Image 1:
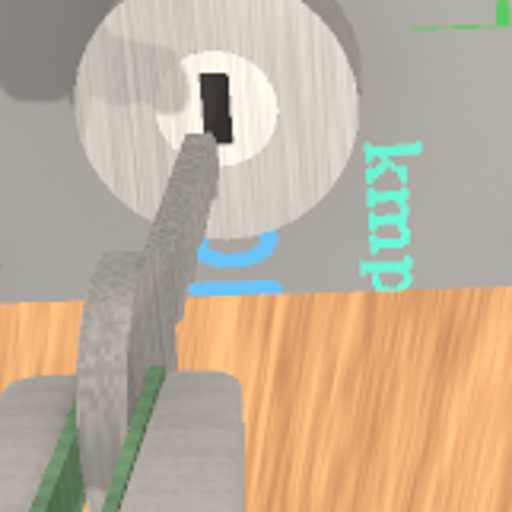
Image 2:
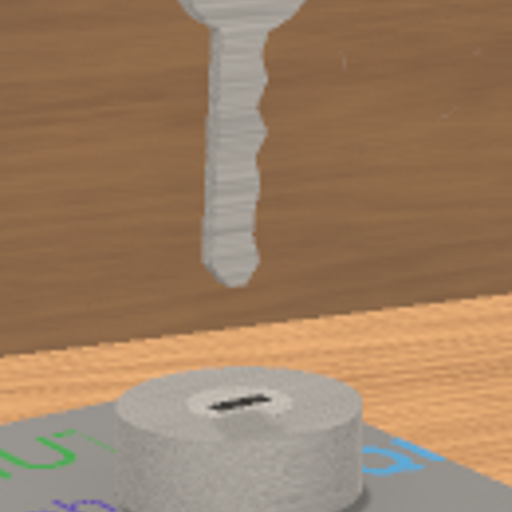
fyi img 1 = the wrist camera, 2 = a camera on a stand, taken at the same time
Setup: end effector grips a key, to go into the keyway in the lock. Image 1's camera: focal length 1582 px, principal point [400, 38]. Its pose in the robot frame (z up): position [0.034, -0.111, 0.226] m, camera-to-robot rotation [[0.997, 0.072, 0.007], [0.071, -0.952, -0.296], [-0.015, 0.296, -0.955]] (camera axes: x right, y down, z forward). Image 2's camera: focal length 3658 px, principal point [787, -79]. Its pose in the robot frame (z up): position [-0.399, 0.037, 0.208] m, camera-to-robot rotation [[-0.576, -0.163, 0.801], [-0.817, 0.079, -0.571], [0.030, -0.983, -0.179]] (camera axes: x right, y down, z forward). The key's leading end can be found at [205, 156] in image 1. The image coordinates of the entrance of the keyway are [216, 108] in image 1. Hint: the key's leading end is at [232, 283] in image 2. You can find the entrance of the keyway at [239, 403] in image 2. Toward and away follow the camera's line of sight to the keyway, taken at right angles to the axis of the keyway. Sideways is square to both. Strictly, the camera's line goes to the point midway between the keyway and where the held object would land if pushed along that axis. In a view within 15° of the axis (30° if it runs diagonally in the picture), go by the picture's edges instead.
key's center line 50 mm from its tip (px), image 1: [116, 435]
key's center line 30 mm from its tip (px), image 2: [241, 57]
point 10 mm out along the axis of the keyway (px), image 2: [239, 329]
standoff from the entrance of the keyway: 16.0 mm
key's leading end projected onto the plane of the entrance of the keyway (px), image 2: [231, 402]
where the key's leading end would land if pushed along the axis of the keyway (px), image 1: [224, 104]
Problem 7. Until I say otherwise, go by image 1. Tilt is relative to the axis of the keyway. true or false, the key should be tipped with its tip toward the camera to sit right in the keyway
false
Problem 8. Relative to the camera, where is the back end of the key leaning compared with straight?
Away from the camera
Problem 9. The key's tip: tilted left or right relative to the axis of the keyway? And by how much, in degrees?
left, 1 deg
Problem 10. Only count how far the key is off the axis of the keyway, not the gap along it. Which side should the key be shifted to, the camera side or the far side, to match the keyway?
The far side, 0.9 mm.
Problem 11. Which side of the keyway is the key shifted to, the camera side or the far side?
The camera side, 0.9 mm.
